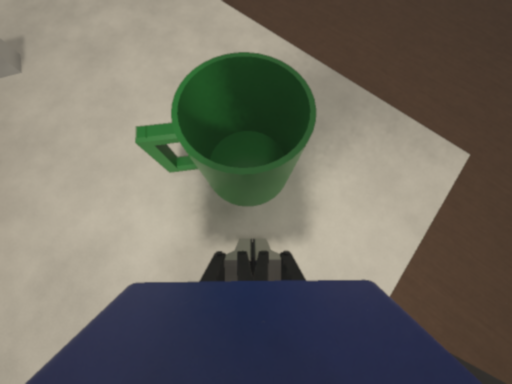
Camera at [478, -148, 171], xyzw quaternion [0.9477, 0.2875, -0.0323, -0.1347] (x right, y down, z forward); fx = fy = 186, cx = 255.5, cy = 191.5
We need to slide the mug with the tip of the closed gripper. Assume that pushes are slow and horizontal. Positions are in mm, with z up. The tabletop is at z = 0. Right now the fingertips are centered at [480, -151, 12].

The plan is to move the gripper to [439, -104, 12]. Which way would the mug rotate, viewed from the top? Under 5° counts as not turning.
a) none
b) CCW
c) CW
a

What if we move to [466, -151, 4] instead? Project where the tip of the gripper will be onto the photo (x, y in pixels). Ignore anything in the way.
[240, 239]

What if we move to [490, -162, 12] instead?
[255, 268]
